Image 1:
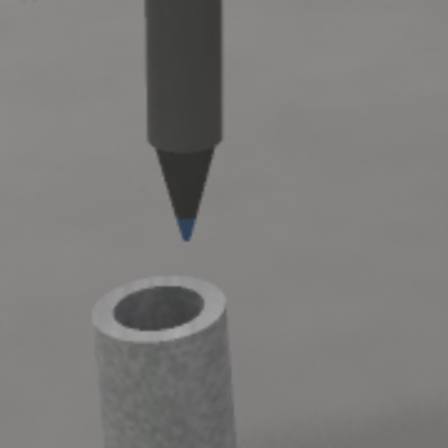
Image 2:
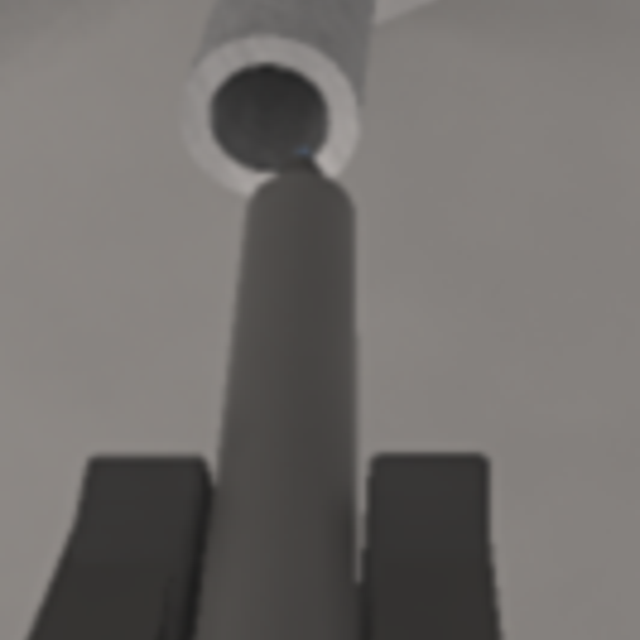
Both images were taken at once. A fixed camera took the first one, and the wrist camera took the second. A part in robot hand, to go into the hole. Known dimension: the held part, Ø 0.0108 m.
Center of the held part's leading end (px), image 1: (186, 239)
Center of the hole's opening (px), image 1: (159, 307)
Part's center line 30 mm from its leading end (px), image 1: (184, 43)
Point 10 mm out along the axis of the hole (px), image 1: (153, 245)
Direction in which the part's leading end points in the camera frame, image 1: [-0.01, 0.97, 0.23]
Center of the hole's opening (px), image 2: (269, 119)
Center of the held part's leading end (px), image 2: (304, 152)
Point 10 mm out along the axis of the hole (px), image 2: (260, 158)
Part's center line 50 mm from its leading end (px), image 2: (290, 410)
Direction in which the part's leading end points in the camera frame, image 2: [-0.08, -0.45, 0.89]
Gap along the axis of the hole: 11 mm
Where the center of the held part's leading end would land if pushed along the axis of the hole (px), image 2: (312, 109)
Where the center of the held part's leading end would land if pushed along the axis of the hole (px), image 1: (191, 307)
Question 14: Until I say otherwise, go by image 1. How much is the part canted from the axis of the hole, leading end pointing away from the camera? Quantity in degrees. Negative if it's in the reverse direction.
1
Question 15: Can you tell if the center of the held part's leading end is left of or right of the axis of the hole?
Right
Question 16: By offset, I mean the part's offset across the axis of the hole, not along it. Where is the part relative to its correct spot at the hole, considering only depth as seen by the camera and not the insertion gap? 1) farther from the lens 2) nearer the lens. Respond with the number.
2
